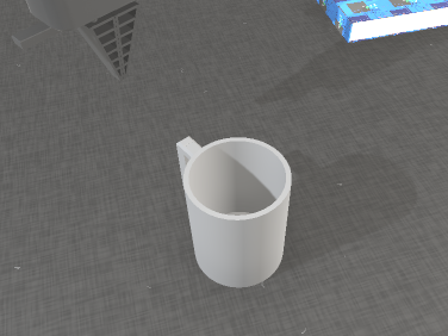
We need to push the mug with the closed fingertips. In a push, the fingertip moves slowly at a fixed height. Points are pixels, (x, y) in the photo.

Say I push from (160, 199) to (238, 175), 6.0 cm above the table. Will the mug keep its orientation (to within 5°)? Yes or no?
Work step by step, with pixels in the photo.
In the photo, it goes mostly right.
The center of mass is at (232, 214). Projected to the push's height, it's at (232, 196).
The push's line passes above the center of mass.
Pushing right, above the center of mass, turns it clockwise.
Answer: No
